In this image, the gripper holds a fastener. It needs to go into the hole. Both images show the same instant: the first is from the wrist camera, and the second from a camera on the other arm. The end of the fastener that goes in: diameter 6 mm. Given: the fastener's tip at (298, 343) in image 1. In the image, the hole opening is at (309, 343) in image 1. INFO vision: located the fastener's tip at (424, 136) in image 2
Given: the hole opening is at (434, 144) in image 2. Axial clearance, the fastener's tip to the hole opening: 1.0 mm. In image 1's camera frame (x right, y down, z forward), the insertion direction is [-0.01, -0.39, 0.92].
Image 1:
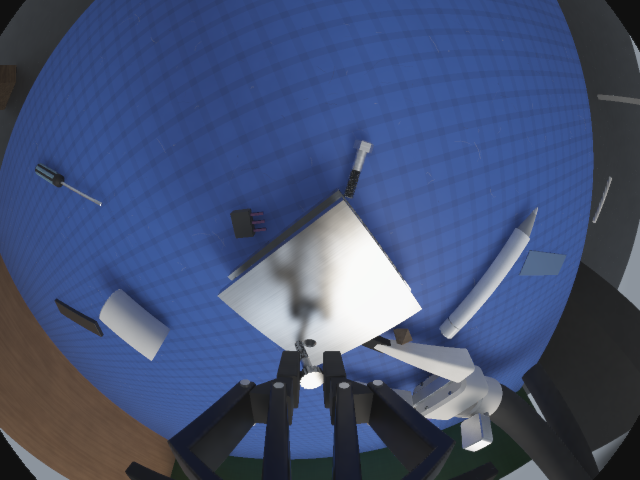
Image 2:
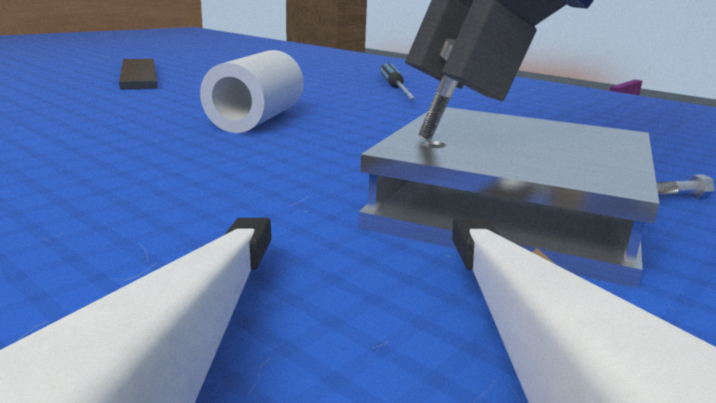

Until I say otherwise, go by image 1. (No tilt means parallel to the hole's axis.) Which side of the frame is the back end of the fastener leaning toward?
Right
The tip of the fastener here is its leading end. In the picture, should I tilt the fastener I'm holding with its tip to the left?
No
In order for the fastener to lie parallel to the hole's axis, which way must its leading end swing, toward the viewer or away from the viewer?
toward
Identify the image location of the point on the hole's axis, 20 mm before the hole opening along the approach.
(309, 367)
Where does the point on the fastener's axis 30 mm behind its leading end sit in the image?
(310, 373)
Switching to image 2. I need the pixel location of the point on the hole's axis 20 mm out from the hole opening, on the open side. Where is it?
(439, 90)
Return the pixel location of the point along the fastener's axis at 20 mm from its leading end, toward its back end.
(446, 88)
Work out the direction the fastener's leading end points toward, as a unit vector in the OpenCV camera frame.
[-0.33, 0.81, 0.48]
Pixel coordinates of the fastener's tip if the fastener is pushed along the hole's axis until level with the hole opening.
(424, 139)
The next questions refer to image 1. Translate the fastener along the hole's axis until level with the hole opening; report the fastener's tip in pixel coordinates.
(298, 342)
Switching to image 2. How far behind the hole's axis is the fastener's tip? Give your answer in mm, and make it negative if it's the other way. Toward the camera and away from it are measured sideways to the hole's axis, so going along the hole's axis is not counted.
6
